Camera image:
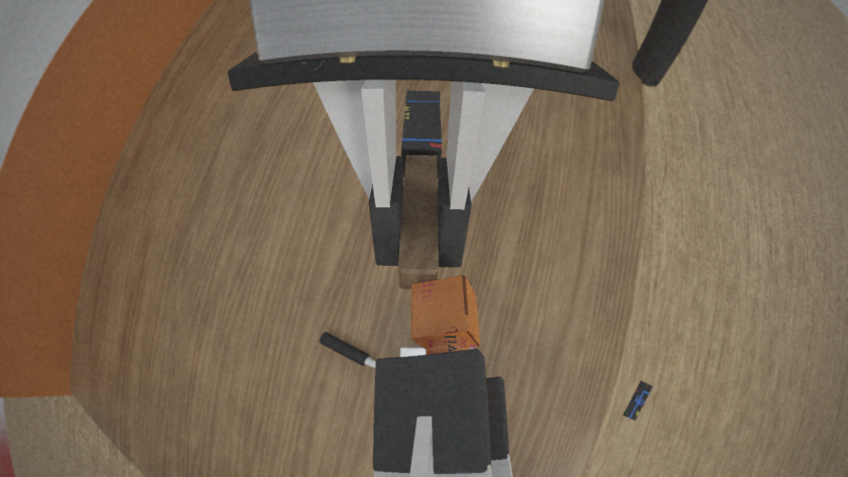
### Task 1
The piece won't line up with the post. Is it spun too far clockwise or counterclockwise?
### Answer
It's spun 21° too far counterclockwise.

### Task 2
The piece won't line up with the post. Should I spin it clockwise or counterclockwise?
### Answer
Spin it 21° clockwise.

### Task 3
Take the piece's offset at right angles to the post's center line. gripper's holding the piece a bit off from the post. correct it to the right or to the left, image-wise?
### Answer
to the left

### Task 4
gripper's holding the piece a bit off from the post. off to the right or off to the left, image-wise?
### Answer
to the right

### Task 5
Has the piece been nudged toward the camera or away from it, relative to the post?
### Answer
Away from it

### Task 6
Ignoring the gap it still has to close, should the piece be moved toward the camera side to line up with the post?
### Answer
Yes
